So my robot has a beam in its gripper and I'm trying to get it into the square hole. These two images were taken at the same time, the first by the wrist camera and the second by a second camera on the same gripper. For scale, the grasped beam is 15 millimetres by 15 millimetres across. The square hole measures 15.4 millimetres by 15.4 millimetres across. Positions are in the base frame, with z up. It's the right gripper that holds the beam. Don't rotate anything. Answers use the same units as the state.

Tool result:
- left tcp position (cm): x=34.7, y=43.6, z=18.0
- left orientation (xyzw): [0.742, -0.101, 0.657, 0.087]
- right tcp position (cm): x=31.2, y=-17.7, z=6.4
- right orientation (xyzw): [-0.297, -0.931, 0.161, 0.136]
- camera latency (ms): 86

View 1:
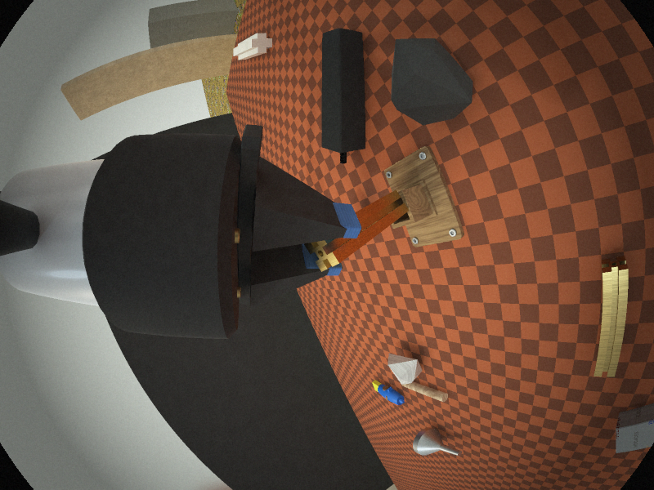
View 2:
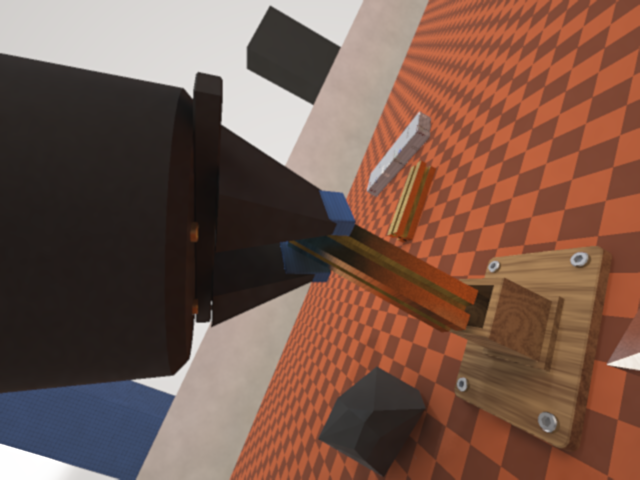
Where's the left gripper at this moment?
x=34.7, y=43.6, z=18.0
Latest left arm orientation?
[0.742, -0.101, 0.657, 0.087]
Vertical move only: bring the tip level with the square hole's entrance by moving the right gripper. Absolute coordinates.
x=31.2, y=-17.7, z=6.1
